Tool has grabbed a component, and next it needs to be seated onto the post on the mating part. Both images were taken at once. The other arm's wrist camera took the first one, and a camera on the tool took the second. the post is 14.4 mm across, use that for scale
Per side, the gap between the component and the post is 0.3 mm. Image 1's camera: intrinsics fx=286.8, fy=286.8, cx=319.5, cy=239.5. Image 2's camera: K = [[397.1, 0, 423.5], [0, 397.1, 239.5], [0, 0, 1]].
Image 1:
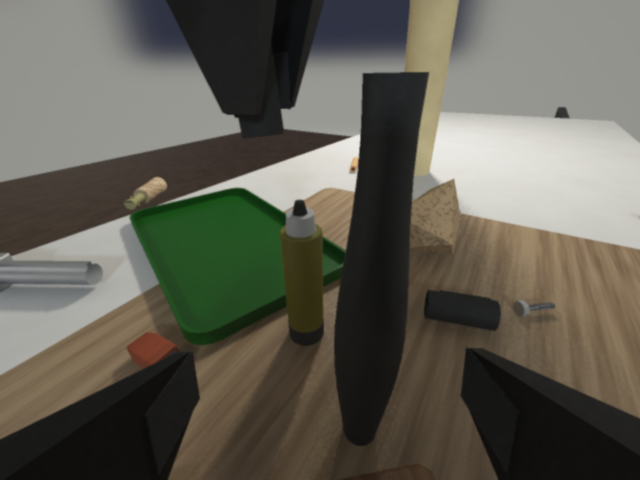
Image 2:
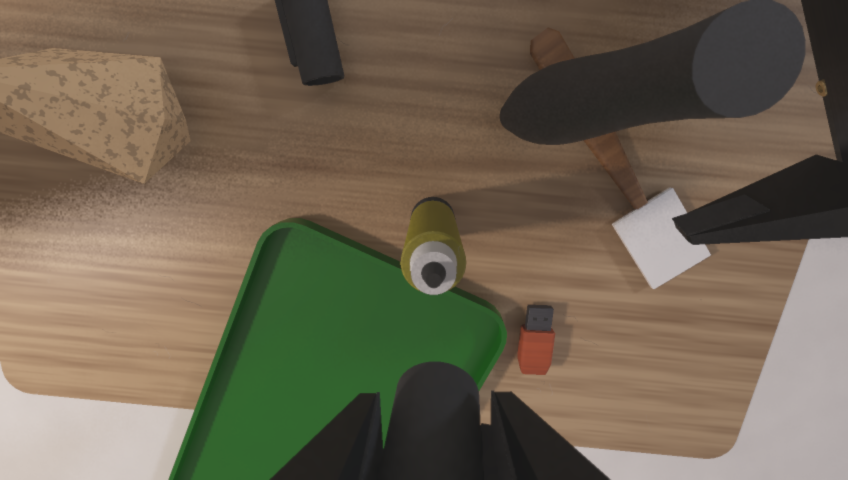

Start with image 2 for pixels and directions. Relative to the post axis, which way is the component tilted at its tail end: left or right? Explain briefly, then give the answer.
Leading end at (437, 393)
10 mm back along its center line: (434, 432)
If it were straight, that would be at (438, 426)
The difference has a component of 4.1 px left
At about 5.22 px/mm, that's 4.1 / 5.22 = 0.8 mm
Its tail end leans asin(0.8 / 10) = 5° that way, so its leading end points right
Answer: Left
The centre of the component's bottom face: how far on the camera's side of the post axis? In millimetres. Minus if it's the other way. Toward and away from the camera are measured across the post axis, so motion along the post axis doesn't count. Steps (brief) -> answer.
Image 2: leading end at (437, 393), post at (433, 280)
Image 1: leading end at (263, 135), post at (299, 201)
Let g be the gap along the axis, d the offset away from image 2's camera, and s the offset to the right in image 2
s ≈ 0.3 mm
In image 2 it looks 24.1 mm out along the axis: 0.35 g + 0.94 d = 24.1
In image 1 it looks 28.2 mm out along the axis: 0.92 g + 0.19 d - 0.33 s = 28.2
Solving: g = 27.6 mm, d = 15.4 mm
Answer: -15.4
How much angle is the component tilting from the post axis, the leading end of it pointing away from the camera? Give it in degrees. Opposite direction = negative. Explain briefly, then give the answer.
If it were straight, the component would be seen about 36° from end-on
It's seen about 44° from end-on
Its tail end leans 44 - 36 = 8° away from the camera, so its leading end points towards the camera
Answer: -8
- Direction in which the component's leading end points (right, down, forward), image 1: [0.11, 0.92, 0.39]
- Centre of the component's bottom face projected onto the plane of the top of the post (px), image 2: (436, 332)
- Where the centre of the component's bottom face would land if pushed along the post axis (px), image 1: (270, 196)
